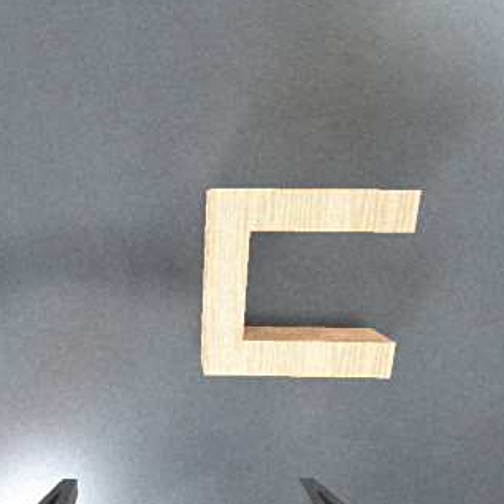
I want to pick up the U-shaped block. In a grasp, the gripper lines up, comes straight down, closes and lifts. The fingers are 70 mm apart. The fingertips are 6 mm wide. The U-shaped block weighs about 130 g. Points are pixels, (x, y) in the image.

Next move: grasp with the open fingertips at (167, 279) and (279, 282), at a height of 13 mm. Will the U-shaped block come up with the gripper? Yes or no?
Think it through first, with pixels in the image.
Way in: clear.
The fingers overlap it by 20 mm from their tips.
Width at the pads: 21 mm
Once gripped, the pads press on it head-on.
Weight: about 130 g
Center of mass: (281, 283), 37 mm horizontally from the middle of where it's gripped
The pads can hold that.
Answer: Yes
